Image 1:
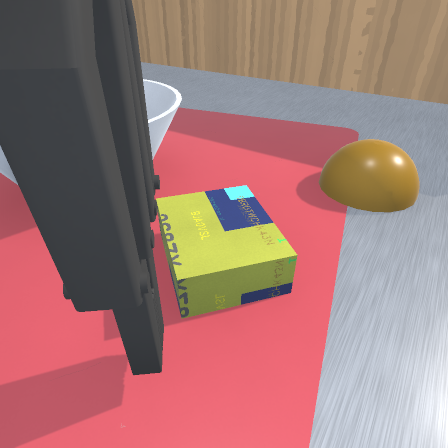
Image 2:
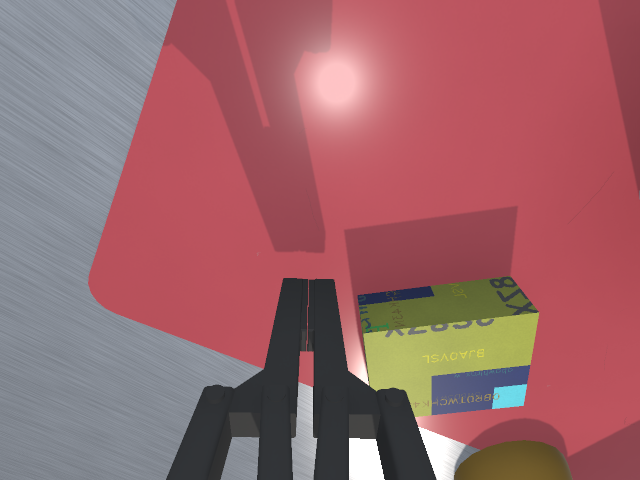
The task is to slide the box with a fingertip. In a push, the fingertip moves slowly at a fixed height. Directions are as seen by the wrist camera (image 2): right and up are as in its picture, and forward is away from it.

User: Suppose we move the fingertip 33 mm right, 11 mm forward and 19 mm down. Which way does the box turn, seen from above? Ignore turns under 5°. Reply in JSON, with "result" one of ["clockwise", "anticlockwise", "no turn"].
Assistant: {"result": "no turn"}

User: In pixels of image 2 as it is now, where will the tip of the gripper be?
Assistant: [389, 331]
